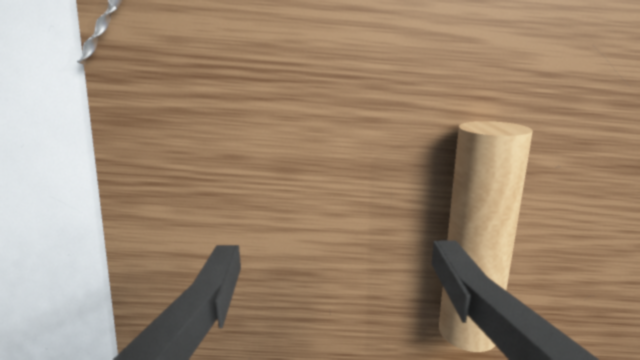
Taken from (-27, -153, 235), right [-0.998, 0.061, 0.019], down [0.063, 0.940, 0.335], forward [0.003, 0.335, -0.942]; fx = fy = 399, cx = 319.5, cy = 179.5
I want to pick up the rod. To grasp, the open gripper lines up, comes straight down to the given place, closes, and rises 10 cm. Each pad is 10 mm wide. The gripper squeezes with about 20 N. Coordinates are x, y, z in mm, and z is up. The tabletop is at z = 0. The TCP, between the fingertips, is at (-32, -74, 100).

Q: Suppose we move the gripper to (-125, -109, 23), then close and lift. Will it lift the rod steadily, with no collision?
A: No.
